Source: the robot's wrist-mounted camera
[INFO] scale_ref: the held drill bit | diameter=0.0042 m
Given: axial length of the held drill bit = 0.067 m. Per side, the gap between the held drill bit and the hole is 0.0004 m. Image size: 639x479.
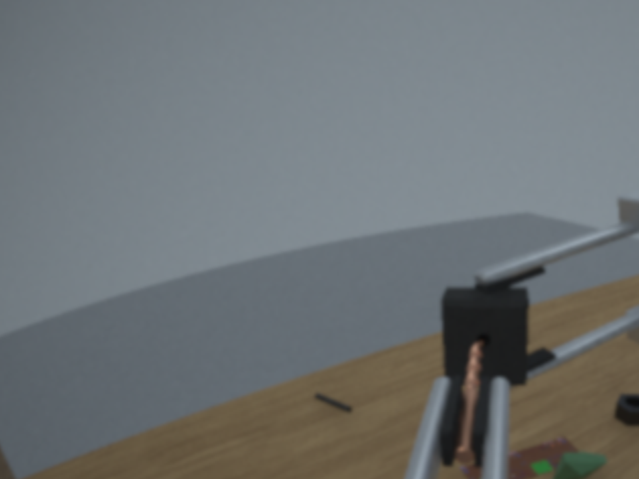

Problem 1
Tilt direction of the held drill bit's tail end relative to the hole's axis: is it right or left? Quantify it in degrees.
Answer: Right, 1 degree

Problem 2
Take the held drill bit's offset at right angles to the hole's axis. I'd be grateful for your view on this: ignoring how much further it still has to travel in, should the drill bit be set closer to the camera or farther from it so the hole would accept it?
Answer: farther

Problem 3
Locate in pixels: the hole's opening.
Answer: (484, 340)

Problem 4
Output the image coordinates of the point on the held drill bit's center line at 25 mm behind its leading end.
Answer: (473, 376)

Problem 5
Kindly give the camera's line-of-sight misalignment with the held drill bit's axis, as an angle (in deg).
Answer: 21 degrees

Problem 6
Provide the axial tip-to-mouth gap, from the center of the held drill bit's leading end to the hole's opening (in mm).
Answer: 11.2 mm

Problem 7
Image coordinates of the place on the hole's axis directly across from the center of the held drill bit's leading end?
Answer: (482, 352)

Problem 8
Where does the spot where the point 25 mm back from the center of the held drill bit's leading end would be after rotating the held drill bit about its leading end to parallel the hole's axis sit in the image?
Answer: (472, 378)

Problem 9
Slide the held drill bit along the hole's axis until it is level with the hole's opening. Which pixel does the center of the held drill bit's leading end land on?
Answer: (479, 334)
